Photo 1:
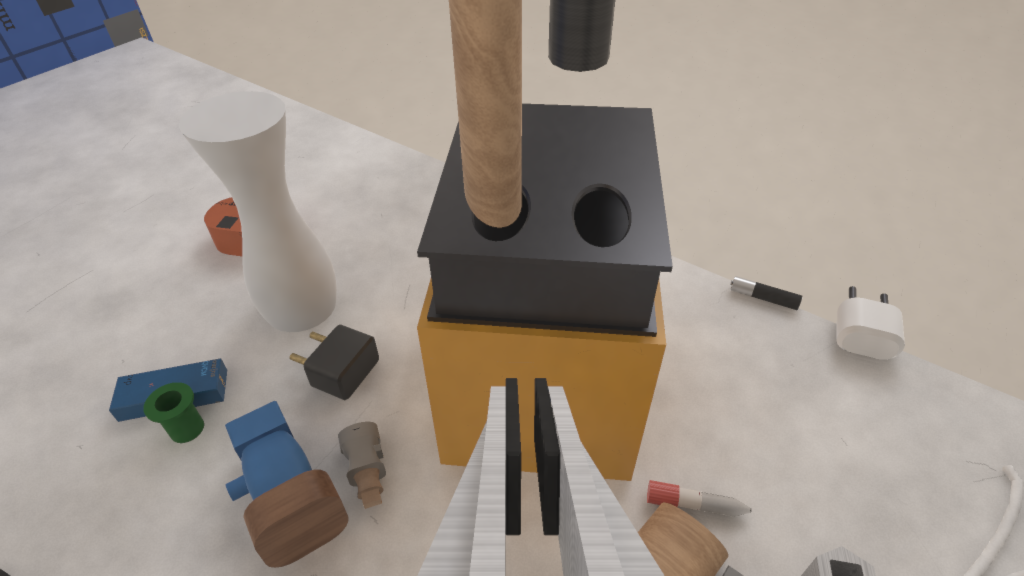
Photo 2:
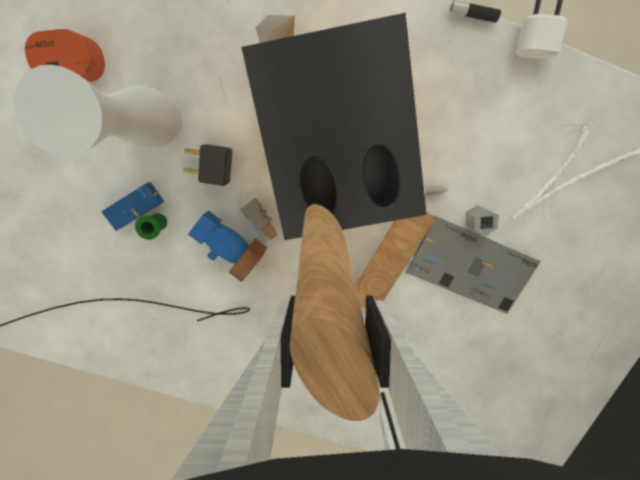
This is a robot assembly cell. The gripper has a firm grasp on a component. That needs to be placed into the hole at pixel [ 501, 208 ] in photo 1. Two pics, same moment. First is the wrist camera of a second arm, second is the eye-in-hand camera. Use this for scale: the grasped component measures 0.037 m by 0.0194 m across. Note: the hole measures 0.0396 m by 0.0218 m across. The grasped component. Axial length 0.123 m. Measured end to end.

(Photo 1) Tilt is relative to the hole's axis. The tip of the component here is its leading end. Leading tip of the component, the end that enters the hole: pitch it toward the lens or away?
Toward the lens

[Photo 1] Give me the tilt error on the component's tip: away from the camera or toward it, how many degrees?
Away from the camera, 2°

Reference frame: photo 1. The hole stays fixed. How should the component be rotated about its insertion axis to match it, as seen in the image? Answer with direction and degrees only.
clockwise 17 degrees

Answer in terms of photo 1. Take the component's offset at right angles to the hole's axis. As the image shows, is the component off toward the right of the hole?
No

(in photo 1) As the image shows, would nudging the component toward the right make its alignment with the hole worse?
No

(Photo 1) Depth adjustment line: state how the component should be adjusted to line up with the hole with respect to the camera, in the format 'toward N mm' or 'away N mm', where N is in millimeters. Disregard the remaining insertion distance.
away 22.3 mm

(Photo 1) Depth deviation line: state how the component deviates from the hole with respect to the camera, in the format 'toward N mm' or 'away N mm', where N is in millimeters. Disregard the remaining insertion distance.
toward 22.3 mm

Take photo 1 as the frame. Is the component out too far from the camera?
No

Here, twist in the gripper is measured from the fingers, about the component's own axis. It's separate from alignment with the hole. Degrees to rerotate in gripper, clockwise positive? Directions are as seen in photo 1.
+28°

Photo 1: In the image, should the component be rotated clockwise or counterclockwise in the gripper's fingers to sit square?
clockwise
